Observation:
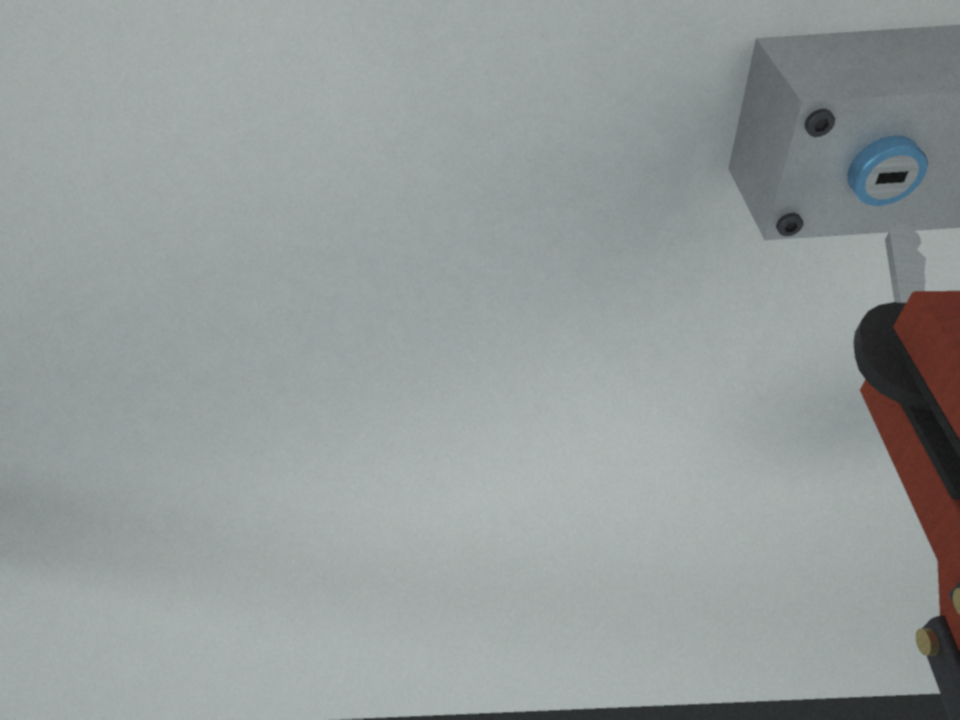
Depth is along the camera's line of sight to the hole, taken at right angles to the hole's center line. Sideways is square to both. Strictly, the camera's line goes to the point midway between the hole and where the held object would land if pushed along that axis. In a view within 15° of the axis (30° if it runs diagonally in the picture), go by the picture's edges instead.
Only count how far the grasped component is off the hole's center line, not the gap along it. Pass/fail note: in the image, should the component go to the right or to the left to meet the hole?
To the right

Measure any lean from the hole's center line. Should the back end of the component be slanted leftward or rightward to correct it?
It should be slanted rightward.

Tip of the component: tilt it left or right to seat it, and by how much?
Left by 14°

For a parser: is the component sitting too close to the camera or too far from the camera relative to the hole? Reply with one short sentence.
It is too close to the camera.

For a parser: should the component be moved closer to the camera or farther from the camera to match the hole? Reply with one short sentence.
It should be moved farther from the camera.

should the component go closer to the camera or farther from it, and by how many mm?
farther from the camera, 8.0 mm
